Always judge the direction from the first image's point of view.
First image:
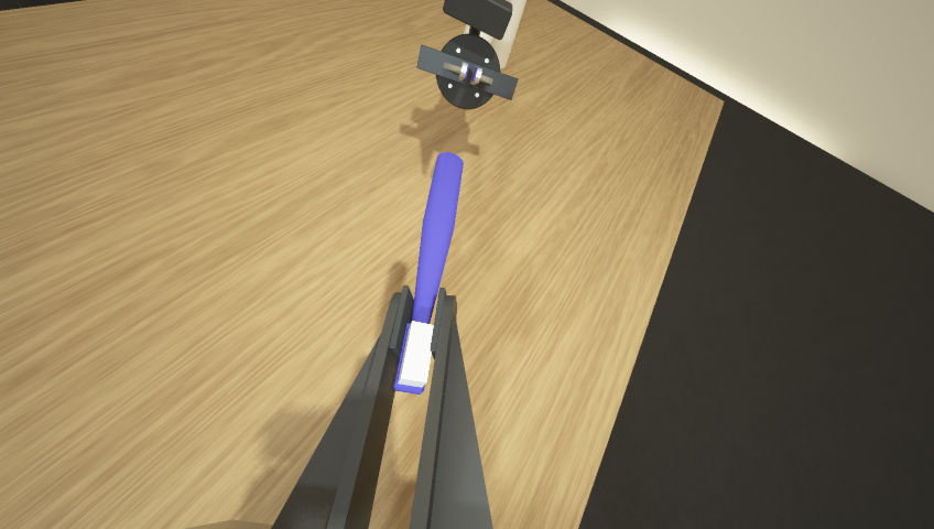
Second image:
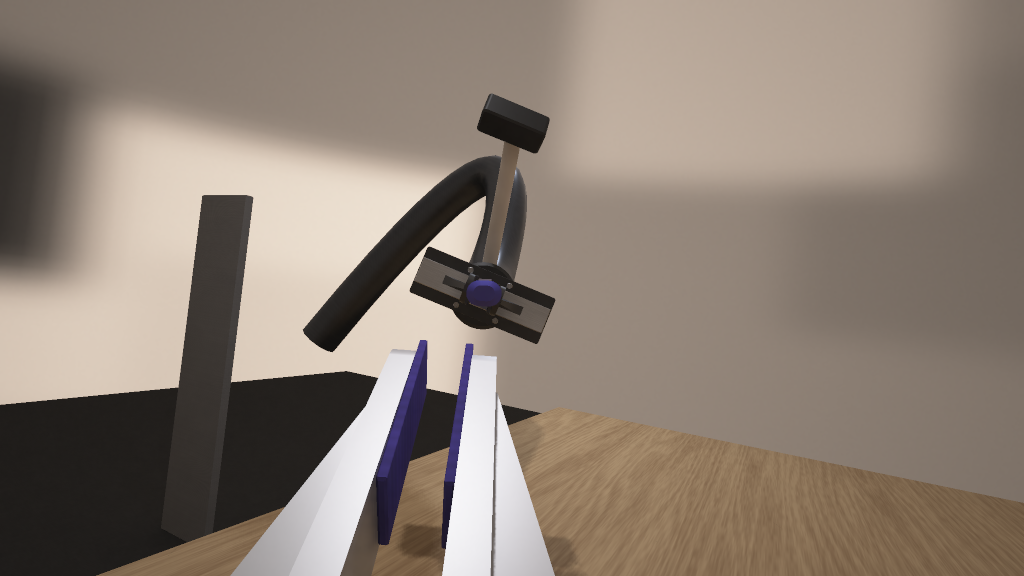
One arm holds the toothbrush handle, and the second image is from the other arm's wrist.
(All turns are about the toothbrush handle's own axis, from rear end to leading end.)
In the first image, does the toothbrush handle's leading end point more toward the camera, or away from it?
Away
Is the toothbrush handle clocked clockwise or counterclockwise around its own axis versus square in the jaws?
Clockwise
